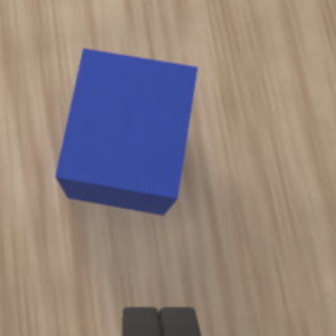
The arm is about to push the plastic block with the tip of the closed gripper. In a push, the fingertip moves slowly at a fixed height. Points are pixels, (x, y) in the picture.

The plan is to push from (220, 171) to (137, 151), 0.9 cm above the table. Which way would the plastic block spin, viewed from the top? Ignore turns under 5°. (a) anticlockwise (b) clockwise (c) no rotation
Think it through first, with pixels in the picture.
In the picture, it goes mostly left.
The center of mass is at (126, 138). Projected to the push's height, it's at (125, 147).
The push's line passes through the center of mass.
Pushing left, through the center of mass, slides it with almost no turn.
Answer: c
